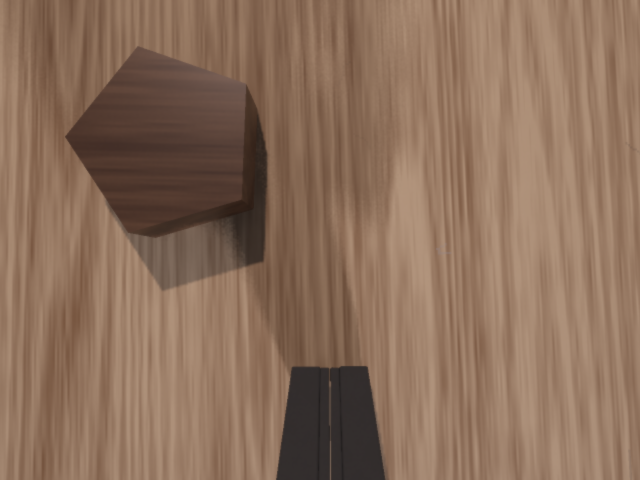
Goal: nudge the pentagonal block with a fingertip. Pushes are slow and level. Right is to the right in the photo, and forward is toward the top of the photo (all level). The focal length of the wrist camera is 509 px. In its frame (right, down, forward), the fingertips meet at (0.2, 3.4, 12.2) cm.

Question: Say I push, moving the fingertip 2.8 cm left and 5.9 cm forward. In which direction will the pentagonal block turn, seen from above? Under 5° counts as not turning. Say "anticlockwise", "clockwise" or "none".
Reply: anticlockwise

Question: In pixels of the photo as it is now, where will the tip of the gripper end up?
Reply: (218, 139)

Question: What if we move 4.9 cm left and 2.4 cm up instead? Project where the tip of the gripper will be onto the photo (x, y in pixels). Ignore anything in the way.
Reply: (82, 408)

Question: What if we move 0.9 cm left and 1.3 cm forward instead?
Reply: (293, 328)
